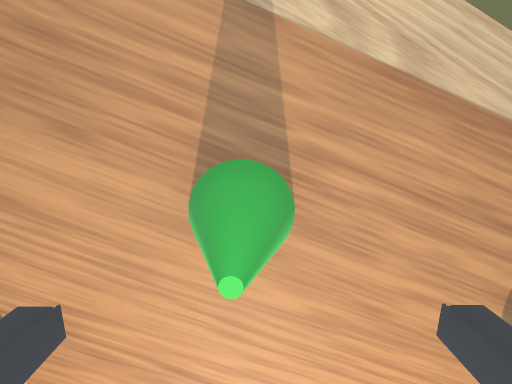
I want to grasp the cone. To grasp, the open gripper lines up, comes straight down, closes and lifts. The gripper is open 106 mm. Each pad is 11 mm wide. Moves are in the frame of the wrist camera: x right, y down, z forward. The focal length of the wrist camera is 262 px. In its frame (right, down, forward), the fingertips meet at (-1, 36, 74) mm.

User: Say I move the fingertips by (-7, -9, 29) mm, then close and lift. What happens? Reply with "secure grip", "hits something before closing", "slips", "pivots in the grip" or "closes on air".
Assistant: secure grip

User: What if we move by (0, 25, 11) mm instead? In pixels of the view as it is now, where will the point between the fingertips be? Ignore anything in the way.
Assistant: (253, 379)
